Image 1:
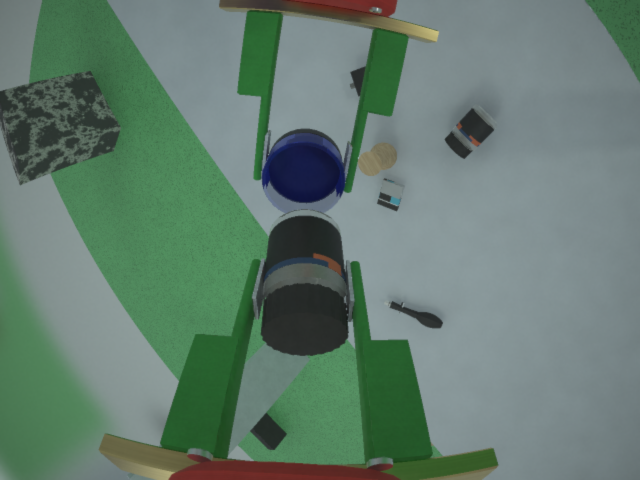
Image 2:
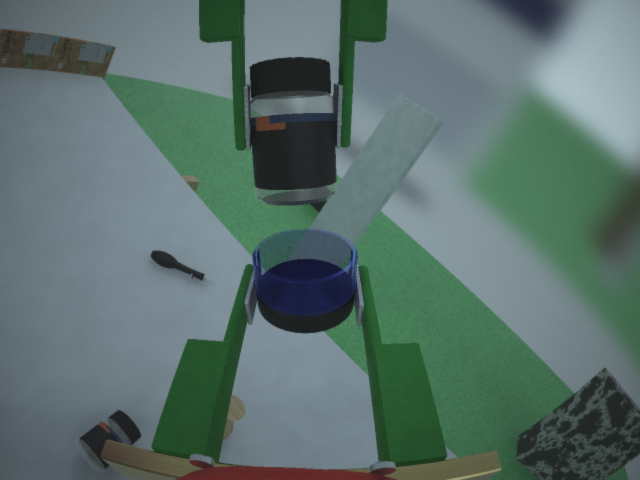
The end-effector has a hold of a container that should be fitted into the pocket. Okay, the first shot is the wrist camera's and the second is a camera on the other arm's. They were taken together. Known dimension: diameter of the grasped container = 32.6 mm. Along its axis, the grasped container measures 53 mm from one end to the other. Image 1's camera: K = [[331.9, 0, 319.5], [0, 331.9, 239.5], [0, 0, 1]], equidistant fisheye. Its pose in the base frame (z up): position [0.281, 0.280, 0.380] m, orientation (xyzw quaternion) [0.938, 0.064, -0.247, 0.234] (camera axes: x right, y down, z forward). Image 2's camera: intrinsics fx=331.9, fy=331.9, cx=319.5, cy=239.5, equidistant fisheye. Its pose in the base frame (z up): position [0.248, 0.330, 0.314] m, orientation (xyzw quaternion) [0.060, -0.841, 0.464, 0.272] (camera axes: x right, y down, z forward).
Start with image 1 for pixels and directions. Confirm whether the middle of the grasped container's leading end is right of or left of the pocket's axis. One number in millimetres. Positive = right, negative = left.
+2.8
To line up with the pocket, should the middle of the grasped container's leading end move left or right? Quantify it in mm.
2.8 mm left
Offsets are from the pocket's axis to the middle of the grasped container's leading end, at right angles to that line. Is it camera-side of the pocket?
No.
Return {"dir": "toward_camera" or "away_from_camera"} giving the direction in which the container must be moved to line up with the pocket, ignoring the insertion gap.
{"dir": "toward_camera"}
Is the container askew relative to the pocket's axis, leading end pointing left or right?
left
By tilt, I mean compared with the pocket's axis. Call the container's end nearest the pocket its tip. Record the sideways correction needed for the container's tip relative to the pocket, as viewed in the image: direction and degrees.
Right, 2°
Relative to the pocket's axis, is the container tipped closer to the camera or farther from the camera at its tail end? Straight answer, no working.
farther
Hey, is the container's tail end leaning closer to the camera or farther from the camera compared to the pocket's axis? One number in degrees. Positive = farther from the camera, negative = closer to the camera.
+9
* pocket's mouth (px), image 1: (303, 181)
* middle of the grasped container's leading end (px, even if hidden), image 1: (305, 234)
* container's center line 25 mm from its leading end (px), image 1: (304, 276)
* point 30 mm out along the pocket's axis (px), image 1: (300, 213)
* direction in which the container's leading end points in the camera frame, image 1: [-0.03, -0.69, 0.73]
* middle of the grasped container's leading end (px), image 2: (296, 197)
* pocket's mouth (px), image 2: (305, 251)
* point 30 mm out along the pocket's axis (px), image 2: (304, 173)
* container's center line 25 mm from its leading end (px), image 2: (293, 135)
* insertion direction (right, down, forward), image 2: [-0.01, 0.88, 0.47]
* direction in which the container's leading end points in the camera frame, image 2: [0.04, 0.94, 0.33]
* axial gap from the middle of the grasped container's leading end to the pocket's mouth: 13.9 mm
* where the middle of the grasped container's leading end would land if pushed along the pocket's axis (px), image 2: (297, 228)
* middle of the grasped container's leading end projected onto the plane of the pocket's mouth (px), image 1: (306, 218)
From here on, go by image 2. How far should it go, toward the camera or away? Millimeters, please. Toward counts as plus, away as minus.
+19.8 mm
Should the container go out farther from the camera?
No
